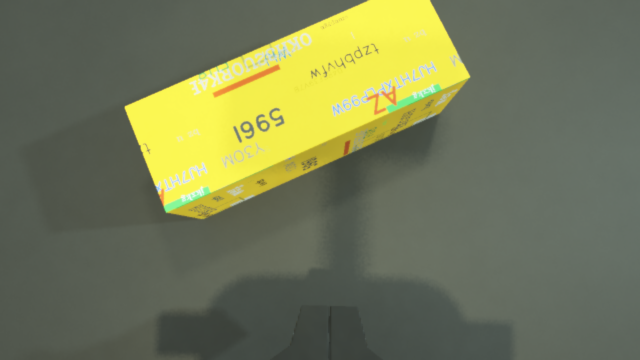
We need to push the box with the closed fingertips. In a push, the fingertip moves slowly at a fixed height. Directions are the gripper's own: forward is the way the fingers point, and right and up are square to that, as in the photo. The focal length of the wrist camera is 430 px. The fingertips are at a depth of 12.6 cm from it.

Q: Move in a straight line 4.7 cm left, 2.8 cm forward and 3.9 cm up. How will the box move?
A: It slides, and turns clockwise by about 20° (seen from above).
